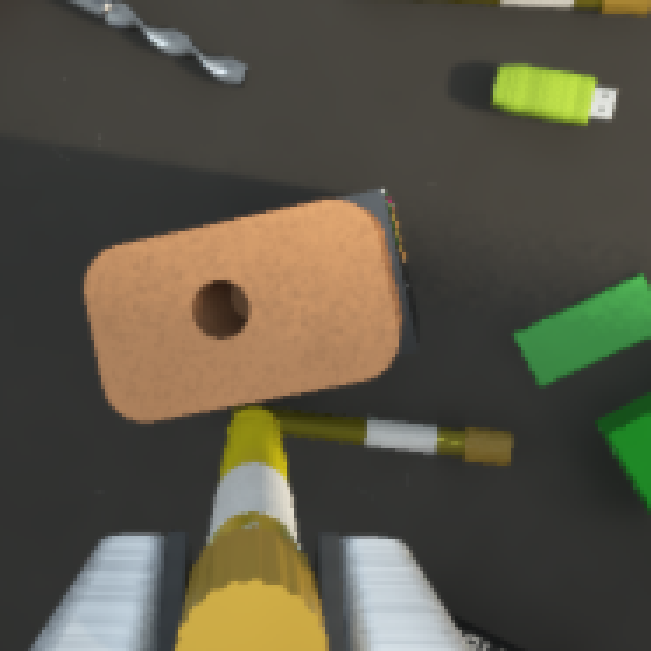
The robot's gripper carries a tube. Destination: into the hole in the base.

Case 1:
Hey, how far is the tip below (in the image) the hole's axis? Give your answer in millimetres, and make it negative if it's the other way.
+17.8
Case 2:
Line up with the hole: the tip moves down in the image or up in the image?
up
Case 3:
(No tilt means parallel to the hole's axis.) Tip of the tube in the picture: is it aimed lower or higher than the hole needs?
lower
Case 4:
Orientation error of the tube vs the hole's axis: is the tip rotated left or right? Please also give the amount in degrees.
left, 9°
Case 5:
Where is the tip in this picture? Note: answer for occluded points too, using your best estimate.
(254, 433)
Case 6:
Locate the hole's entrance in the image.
(221, 309)
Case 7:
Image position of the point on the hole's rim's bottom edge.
(221, 338)
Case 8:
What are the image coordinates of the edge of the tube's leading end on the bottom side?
(254, 458)
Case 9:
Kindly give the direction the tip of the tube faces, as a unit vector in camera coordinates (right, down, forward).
[0.00, 0.05, 1.00]
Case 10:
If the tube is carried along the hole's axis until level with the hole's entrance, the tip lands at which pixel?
(275, 407)
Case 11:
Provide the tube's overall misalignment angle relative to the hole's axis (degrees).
9°
